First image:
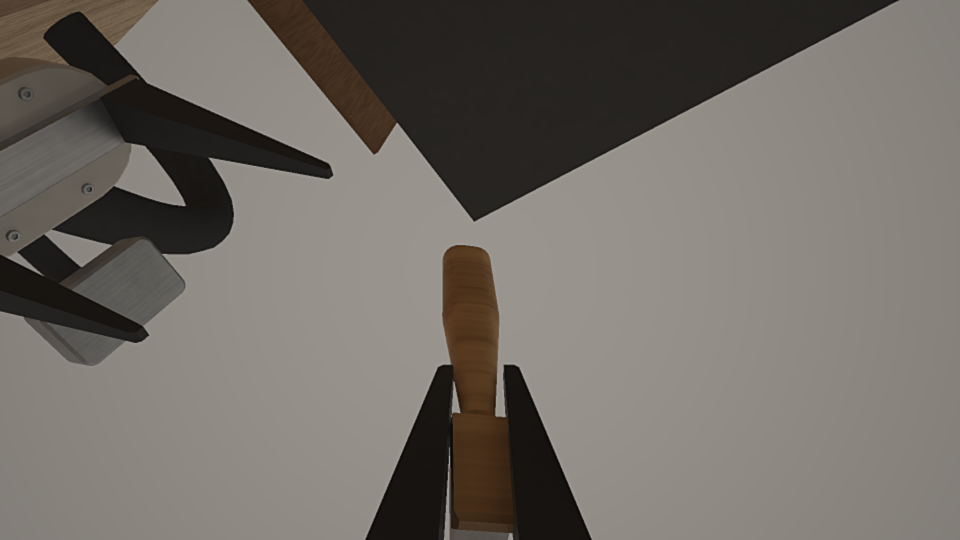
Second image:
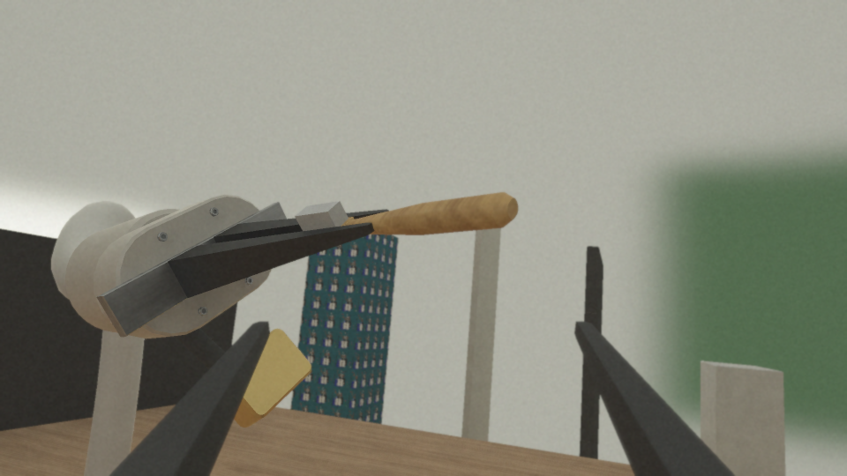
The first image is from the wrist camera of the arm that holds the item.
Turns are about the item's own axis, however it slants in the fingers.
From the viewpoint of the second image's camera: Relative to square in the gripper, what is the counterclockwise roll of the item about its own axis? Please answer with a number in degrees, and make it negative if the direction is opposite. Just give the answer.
9
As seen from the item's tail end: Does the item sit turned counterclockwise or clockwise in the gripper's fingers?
Clockwise
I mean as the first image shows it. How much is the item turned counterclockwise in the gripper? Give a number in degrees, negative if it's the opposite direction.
-9
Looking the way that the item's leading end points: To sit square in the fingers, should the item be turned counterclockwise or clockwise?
Counterclockwise
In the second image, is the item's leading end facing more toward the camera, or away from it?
Toward
